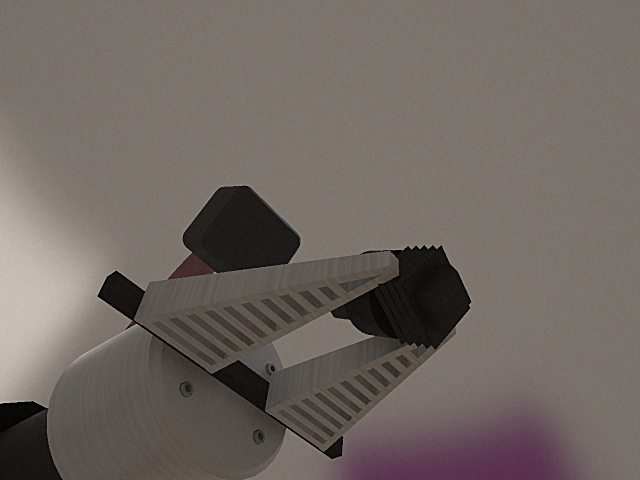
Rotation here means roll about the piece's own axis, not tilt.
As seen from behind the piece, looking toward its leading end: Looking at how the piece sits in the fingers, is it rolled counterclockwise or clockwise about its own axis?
counterclockwise

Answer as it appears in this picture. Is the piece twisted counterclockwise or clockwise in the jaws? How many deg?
clockwise, 19°

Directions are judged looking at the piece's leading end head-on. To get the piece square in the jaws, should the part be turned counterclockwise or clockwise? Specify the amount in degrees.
counterclockwise, 19°

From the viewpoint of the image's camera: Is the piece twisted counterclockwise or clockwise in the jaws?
clockwise
